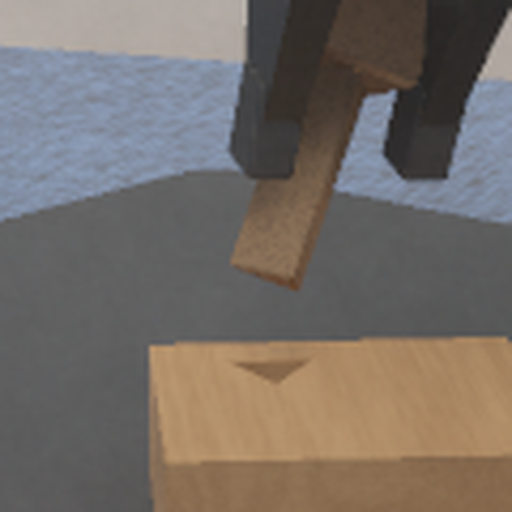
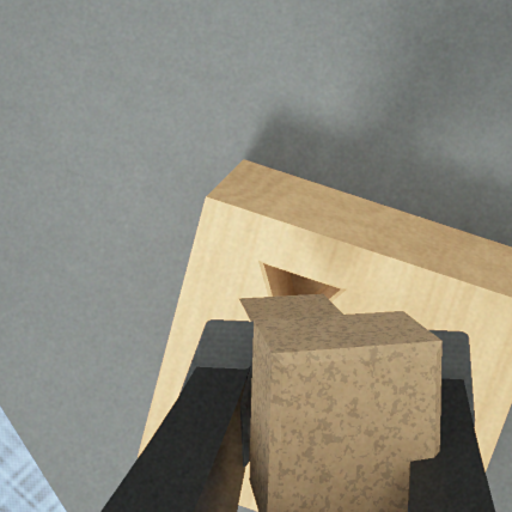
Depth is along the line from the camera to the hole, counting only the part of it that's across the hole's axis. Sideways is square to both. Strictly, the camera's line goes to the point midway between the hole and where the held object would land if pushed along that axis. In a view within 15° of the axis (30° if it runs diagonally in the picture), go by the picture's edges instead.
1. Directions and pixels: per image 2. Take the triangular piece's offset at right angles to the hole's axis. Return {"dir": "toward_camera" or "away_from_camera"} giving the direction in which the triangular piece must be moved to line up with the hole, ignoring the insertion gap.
{"dir": "away_from_camera"}
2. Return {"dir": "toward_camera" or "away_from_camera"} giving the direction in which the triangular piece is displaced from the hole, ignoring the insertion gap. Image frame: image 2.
{"dir": "toward_camera"}
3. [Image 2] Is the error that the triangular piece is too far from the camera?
No
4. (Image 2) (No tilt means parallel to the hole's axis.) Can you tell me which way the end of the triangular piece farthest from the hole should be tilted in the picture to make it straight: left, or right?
Left
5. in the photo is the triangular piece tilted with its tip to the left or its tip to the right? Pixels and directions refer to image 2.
left
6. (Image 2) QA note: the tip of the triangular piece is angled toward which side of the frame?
Left
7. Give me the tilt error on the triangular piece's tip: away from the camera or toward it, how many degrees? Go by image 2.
Away from the camera, 23°
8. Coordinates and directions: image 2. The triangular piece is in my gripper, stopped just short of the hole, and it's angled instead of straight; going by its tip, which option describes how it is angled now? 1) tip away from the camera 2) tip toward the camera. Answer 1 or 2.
1
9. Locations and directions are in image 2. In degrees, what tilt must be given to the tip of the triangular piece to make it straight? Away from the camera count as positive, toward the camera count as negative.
-23°
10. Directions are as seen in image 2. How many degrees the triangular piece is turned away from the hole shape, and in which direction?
14° counterclockwise
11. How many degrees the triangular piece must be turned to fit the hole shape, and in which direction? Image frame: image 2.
14° clockwise
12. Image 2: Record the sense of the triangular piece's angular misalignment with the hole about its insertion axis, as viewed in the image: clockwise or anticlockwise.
anticlockwise
